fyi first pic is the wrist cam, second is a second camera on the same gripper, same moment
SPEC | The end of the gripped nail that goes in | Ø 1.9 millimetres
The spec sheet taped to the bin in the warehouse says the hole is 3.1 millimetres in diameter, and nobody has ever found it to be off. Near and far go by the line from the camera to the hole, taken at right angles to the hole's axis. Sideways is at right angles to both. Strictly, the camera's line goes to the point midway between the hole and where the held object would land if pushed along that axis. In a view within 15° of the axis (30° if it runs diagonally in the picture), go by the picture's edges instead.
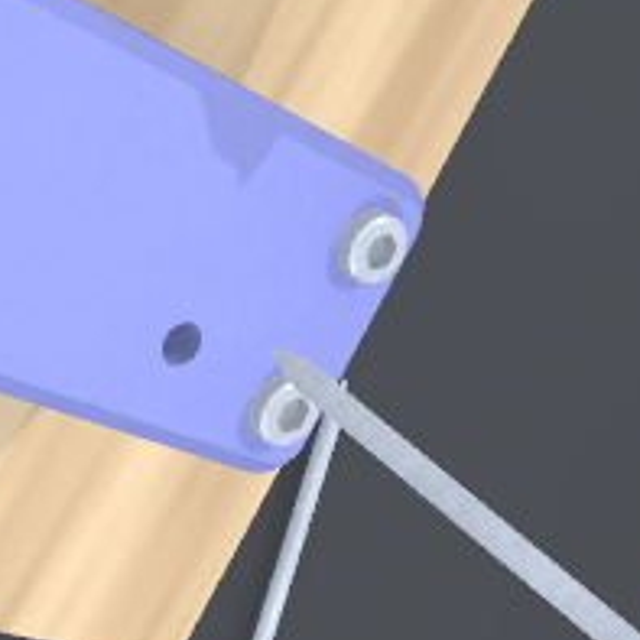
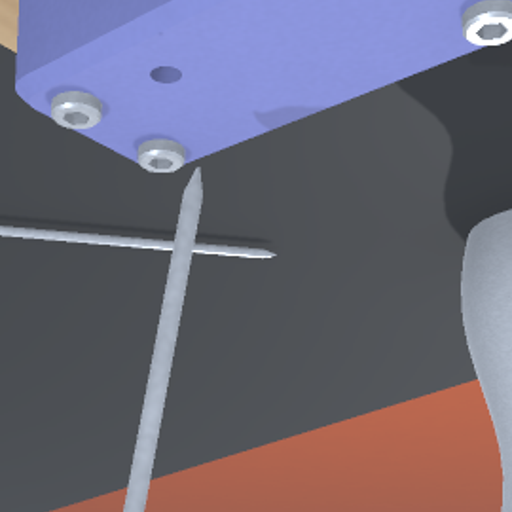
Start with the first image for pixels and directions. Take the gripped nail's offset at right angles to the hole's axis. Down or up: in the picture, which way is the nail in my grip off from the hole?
up
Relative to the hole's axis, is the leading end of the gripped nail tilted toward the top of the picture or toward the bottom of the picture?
up
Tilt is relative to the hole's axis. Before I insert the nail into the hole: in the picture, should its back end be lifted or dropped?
Lifted
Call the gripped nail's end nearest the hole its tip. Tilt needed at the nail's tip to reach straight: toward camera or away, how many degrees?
Away, 7°
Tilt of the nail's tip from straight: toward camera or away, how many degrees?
Toward, 7°
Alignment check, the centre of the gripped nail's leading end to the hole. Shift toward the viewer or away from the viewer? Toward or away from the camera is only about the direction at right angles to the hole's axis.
away
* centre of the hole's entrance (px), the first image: (182, 344)
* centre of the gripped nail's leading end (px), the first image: (271, 348)
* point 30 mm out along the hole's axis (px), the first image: (485, 552)
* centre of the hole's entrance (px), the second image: (166, 74)
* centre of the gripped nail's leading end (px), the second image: (198, 167)
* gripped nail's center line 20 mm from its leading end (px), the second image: (161, 361)
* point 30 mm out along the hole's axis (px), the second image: (159, 370)
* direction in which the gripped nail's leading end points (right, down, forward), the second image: [0.18, -0.97, 0.19]
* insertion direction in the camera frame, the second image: [0.02, -0.98, 0.19]
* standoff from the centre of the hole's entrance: 8.9 mm
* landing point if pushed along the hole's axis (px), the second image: (199, 82)
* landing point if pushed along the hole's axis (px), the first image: (188, 294)
